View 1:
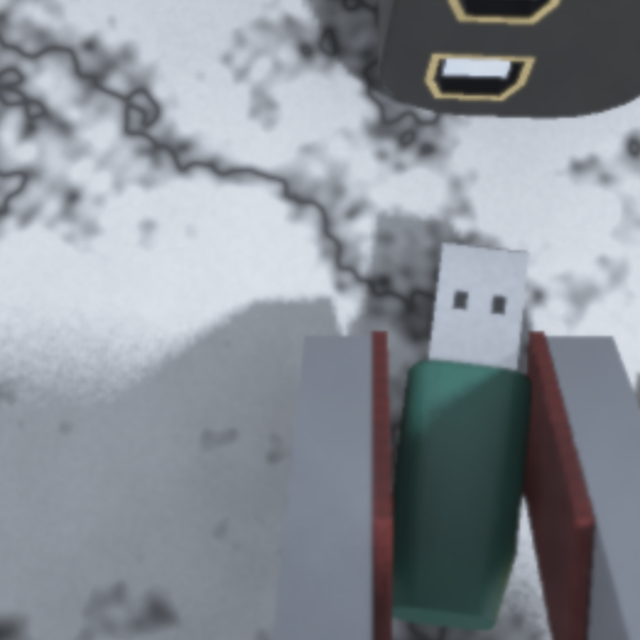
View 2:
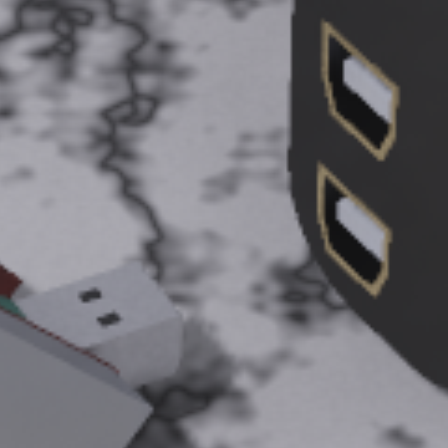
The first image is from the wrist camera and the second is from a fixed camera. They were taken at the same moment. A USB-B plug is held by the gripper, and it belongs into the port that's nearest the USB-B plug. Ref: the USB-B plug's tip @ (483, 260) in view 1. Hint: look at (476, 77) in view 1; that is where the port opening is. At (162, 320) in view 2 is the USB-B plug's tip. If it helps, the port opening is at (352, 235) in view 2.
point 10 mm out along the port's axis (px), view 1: (479, 170)
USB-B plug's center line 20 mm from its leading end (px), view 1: (460, 462)
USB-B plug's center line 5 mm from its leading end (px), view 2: (108, 338)
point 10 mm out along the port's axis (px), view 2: (258, 282)
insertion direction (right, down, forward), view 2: [0.81, -0.42, 0.41]
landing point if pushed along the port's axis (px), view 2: (352, 224)
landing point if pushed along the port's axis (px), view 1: (477, 72)

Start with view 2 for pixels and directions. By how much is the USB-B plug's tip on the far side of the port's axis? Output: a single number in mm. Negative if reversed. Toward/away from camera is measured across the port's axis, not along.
-1

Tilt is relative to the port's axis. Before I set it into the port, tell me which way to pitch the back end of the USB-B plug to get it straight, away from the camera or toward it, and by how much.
Toward the camera by 4°

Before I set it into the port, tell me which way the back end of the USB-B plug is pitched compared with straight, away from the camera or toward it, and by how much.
Away from the camera by 4°

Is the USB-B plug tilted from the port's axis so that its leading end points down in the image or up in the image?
down

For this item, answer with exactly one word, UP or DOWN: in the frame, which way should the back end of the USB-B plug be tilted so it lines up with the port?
DOWN
